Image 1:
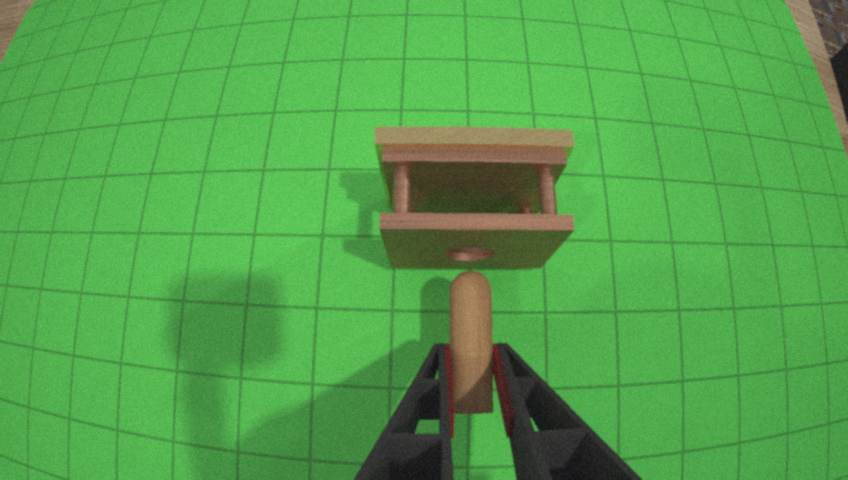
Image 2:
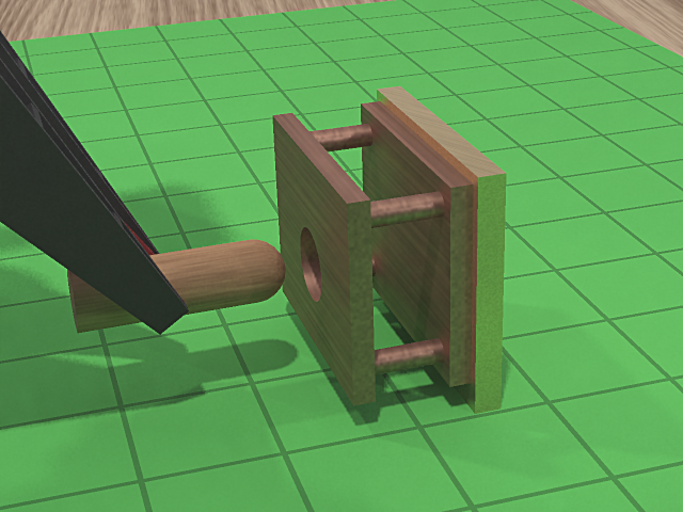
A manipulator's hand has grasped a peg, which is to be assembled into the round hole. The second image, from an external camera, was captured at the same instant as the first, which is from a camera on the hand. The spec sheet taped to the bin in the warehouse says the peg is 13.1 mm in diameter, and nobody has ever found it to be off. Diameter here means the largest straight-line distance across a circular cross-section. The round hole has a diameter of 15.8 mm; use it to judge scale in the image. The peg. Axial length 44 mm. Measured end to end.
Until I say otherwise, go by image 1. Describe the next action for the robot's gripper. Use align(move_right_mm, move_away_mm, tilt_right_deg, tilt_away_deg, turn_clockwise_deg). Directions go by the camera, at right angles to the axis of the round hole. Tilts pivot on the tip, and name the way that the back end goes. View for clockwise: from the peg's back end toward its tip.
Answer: align(-0.1, 0.6, 0, 0, 0)
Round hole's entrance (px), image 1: (469, 254)
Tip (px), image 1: (470, 271)
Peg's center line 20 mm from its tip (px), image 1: (470, 335)
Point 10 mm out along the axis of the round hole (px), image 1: (470, 285)
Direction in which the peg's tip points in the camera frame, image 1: [0.01, -0.96, 0.29]
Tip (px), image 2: (283, 266)
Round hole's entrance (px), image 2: (310, 264)
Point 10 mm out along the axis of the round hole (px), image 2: (264, 272)
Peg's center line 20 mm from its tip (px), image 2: (189, 281)
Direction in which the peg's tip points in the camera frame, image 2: [0.95, -0.15, 0.25]
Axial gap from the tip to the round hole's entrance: 6 mm
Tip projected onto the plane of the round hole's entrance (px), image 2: (310, 261)
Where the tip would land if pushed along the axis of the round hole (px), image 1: (469, 253)
